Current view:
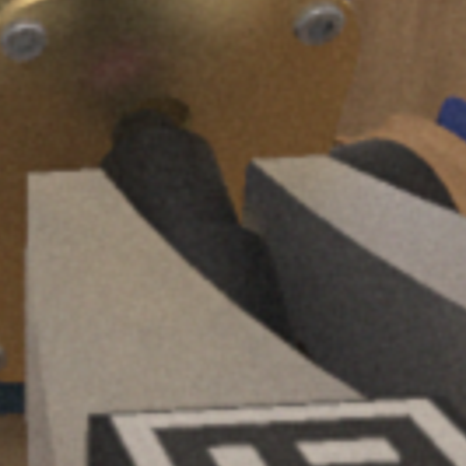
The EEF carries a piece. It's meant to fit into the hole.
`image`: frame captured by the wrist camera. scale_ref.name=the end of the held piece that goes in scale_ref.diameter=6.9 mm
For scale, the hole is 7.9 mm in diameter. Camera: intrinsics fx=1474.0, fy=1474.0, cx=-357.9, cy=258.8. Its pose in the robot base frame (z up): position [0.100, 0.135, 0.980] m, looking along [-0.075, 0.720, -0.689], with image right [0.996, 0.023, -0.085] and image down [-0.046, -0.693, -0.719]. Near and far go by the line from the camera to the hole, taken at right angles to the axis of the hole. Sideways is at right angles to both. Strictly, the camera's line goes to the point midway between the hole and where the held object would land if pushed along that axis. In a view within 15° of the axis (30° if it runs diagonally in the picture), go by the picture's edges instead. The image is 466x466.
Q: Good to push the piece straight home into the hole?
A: No. Shift the piece 1.6 mm right and 1.3 mm farther from the camera. Then guide it straight in.
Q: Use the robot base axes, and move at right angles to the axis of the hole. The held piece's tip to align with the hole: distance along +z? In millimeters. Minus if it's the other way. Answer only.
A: -0.6
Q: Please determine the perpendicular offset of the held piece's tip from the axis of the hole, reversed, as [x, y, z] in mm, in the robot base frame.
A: [2.0, 0.0, -0.6]
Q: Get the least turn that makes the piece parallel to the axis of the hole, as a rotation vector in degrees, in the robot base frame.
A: [-2, 0, 0]
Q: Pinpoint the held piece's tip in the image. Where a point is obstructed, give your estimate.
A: [142, 131]
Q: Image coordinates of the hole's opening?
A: [156, 124]
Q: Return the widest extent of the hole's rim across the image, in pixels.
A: 75
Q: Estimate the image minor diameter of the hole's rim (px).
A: 52
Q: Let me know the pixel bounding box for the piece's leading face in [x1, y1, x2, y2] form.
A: [110, 107, 174, 154]
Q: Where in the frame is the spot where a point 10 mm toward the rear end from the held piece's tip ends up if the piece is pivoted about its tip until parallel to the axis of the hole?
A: [162, 191]
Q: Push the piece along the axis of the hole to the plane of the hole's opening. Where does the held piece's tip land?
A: [138, 121]
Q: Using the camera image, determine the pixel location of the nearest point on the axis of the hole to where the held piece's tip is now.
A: [160, 134]
